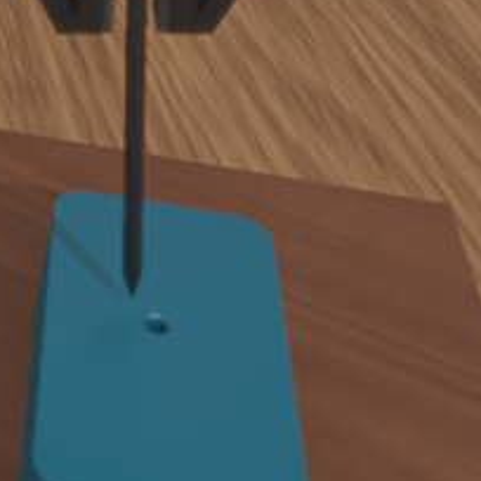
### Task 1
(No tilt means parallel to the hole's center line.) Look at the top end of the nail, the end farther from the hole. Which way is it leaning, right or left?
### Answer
Left
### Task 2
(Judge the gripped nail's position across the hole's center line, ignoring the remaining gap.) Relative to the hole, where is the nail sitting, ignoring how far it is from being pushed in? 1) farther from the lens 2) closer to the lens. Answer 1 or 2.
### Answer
1
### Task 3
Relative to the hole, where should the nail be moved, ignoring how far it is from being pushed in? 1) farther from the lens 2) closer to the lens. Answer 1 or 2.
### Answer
2
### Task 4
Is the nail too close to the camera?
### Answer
No.
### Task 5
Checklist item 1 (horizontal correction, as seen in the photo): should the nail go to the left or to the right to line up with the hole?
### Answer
Right
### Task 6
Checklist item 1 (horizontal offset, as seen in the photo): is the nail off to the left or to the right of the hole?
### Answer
Left
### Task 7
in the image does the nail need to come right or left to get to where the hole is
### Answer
right
